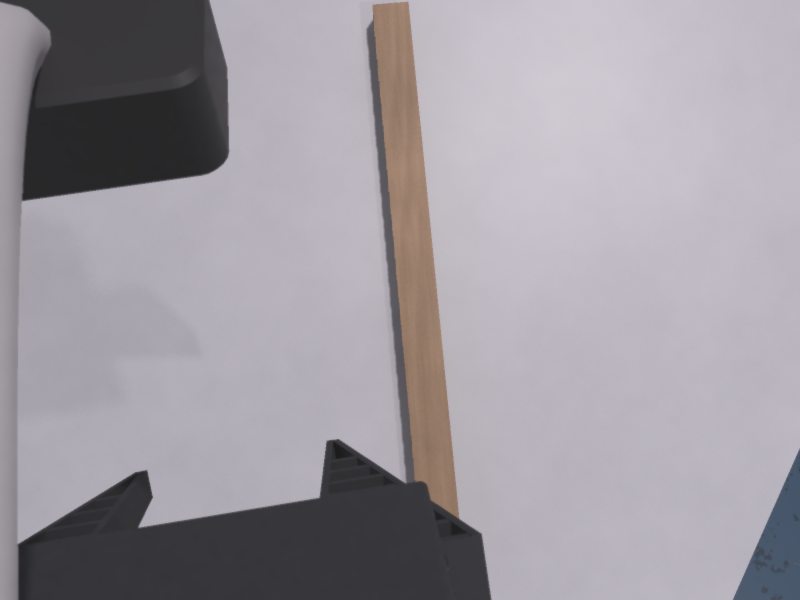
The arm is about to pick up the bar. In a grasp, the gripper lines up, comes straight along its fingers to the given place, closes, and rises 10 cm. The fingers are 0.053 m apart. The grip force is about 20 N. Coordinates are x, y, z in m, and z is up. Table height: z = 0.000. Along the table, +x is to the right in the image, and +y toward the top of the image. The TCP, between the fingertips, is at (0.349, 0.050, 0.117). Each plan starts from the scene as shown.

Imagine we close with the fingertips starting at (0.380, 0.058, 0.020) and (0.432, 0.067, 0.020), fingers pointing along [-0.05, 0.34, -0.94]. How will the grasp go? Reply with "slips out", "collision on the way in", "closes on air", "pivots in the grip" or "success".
closes on air

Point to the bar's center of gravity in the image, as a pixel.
(414, 264)

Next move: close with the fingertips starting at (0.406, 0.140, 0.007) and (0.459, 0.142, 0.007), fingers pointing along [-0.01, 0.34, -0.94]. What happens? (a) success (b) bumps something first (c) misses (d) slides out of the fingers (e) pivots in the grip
b

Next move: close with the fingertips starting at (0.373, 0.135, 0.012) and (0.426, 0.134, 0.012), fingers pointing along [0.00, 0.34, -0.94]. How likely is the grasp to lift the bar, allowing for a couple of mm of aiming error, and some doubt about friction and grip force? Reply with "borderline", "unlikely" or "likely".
borderline

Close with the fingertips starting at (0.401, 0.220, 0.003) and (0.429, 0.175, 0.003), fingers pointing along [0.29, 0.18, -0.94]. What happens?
A finger hits the bar on the way in.

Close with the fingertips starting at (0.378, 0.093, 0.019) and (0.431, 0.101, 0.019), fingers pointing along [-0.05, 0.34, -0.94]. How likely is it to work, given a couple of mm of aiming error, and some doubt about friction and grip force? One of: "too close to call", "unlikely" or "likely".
unlikely
